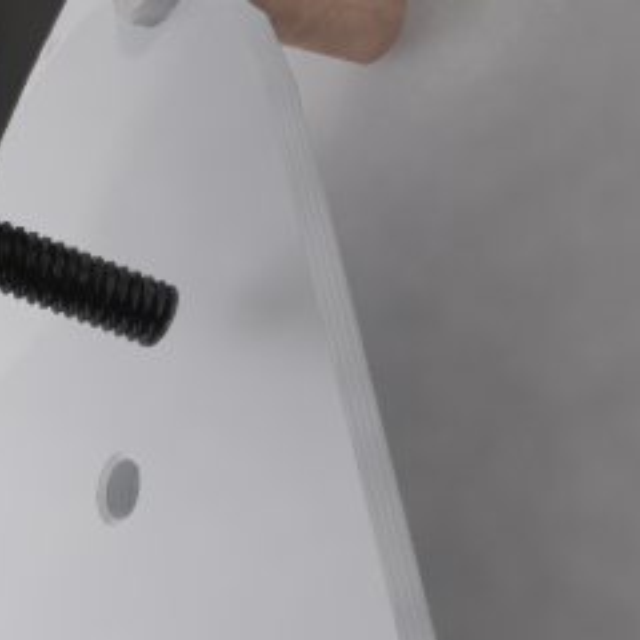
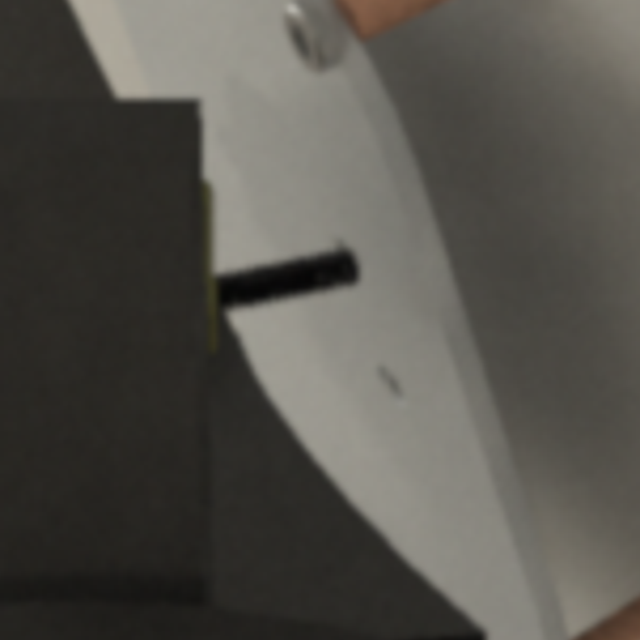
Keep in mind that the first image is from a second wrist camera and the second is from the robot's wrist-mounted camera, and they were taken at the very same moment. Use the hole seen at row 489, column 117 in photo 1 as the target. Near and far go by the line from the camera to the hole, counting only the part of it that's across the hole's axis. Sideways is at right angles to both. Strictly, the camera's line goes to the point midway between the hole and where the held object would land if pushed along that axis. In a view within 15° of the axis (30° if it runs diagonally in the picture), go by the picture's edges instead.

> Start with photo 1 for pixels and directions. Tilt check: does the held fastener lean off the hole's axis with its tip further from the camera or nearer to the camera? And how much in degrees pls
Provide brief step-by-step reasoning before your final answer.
If it were straight, the held fastener would be seen about 55° from end-on
It's seen about 67° from end-on
Its rear end leans 67 - 55 = 12° further from the camera, so its tip points nearer to the camera
Answer: nearer, 12 deg
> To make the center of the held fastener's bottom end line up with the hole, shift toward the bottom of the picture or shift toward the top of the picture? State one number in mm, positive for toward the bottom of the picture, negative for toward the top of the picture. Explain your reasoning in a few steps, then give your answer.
Tip at (162, 317), hole at (117, 489)
Gap along the axis ≈ 3.3 mm
Pushed straight in, it lands at (203, 323)
Its miss has a component of 174.2 px toward the top of the picture
Scale that way ≈ 15.64 px/mm
Offset = 174.2 / 15.64 = 11.1 mm
Answer: 11.1
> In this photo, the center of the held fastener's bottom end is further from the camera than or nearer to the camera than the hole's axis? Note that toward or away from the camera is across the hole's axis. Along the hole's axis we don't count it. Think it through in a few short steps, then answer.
Photo 1: tip at (162, 317), hole at (117, 489)
Photo 2: tip at (352, 266), hole at (346, 258)
Let g be the gap along the axis, d the offset away from photo 1's camera, and s the offset downward in photo 1
s ≈ -11.1 mm
In photo 1 it looks -1.2 mm out along the axis: 0.82 g + 0.57 d + 0.04 s = -1.2
In photo 2 it looks 0.9 mm across the axis (down is positive): -0.91 d + 0.41 s = 0.9
Solving: g = 3.2 mm, d = -6.0 mm
Answer: nearer
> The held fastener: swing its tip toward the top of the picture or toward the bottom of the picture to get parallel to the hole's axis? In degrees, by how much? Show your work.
Tip at (162, 317)
10 mm back along its center line: (21, 264)
If it were straight, that would be at (25, 297)
The difference has a component of 35.5 px toward the top of the picture
At about 18.03 px/mm, that's 35.5 / 18.03 = 2.0 mm
Its rear end leans asin(2.0 / 10) = 12° that way, so its tip points toward the bottom of the picture
Answer: up, 12 deg
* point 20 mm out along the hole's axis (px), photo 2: (169, 344)
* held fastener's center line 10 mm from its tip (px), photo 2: (251, 286)
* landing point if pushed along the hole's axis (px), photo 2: (382, 250)
